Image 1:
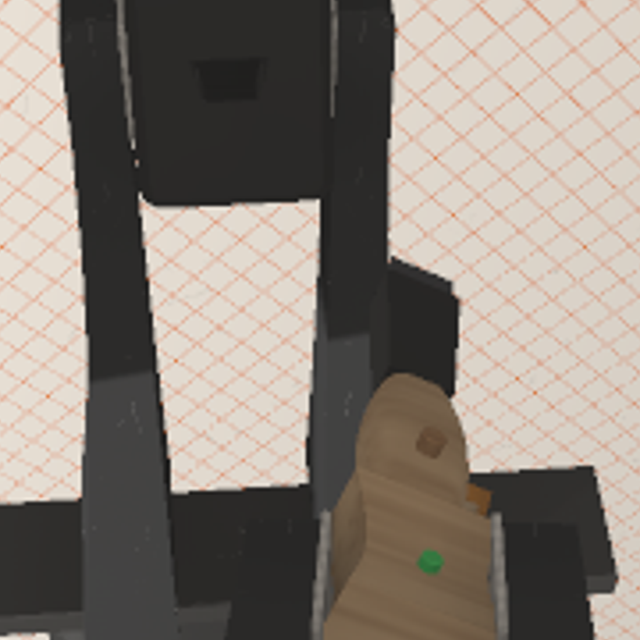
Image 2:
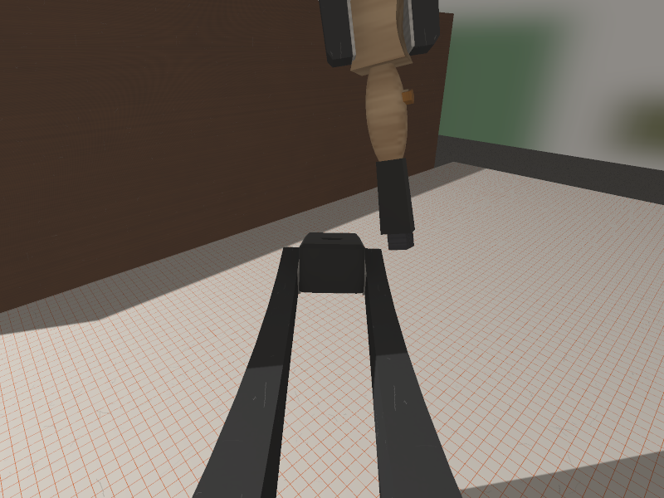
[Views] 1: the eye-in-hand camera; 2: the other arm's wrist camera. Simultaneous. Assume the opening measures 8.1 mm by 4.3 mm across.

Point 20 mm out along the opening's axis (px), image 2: (332, 181)
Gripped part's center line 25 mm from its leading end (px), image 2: (391, 161)
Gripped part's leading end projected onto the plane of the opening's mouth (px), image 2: (399, 250)
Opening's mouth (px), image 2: (331, 238)
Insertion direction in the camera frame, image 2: [-0.01, 0.99, 0.16]
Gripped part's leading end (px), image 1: (414, 282)
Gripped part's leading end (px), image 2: (399, 248)
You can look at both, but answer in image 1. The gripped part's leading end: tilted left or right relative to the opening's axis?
Right
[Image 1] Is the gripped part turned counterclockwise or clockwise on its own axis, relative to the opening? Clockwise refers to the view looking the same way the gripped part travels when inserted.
Clockwise
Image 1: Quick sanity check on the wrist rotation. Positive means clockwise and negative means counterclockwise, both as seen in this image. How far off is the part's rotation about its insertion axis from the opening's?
24°
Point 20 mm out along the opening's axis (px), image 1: (239, 142)
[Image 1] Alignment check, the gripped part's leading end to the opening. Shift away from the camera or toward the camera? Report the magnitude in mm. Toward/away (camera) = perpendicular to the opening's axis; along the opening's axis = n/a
27.9 mm toward
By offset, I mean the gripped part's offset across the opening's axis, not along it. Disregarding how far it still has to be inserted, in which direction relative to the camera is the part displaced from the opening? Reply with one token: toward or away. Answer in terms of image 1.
away
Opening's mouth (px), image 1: (230, 80)
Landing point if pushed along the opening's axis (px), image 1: (414, 280)
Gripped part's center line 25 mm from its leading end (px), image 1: (413, 393)
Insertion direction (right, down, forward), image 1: [-0.09, -0.53, 0.84]
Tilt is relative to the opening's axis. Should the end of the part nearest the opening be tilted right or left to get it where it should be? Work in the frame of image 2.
left
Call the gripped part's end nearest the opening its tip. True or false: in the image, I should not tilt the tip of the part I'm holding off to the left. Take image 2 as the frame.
False
